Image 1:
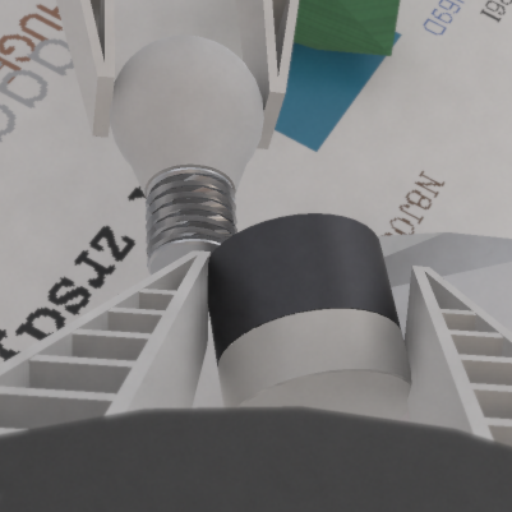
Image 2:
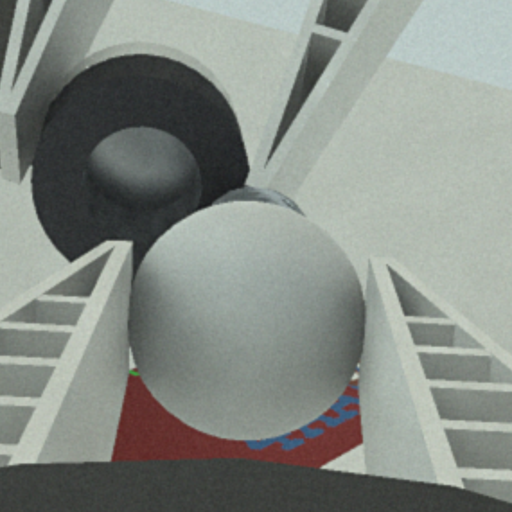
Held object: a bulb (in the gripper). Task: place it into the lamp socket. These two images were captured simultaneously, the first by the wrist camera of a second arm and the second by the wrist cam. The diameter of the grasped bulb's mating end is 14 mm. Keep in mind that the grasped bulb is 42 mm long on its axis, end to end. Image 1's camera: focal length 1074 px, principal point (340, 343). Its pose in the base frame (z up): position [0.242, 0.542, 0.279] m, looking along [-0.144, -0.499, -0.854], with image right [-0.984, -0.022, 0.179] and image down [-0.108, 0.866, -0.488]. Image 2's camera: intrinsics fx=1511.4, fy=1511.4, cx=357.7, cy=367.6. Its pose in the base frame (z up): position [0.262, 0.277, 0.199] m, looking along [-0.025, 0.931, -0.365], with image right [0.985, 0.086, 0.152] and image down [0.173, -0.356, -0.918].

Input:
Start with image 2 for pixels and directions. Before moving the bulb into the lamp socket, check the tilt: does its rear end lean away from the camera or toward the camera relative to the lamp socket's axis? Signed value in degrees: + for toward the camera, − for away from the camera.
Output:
1
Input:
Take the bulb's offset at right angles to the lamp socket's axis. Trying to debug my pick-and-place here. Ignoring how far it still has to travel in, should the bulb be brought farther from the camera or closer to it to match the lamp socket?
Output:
Closer
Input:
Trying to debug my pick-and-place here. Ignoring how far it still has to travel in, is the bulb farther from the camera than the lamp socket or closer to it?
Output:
Farther
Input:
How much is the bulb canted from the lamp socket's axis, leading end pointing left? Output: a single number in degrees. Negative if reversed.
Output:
-5
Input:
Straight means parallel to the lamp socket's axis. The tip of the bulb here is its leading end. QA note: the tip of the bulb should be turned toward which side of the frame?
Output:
Left
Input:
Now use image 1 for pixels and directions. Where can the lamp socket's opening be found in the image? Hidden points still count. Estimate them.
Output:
(293, 265)
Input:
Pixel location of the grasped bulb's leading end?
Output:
(193, 268)
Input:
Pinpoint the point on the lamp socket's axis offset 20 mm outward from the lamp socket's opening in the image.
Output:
(272, 156)
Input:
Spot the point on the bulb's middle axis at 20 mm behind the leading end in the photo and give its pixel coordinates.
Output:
(189, 161)
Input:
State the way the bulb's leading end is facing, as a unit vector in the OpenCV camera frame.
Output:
[0.10, 0.88, -0.47]
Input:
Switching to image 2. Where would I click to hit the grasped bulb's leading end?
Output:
(254, 239)
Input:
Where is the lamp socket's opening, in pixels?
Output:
(142, 185)
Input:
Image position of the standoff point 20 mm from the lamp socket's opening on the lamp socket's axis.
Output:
(141, 232)
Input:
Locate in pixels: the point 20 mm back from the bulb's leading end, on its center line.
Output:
(249, 291)
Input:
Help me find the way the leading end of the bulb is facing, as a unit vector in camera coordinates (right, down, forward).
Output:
[-0.04, -0.37, 0.93]
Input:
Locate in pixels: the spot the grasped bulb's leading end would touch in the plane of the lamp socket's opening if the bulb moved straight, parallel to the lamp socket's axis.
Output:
(253, 232)
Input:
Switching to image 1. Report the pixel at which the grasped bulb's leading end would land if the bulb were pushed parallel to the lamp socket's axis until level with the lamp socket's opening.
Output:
(196, 286)
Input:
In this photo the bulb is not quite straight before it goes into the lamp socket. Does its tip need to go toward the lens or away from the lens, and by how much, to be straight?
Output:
Away from the lens, 2°
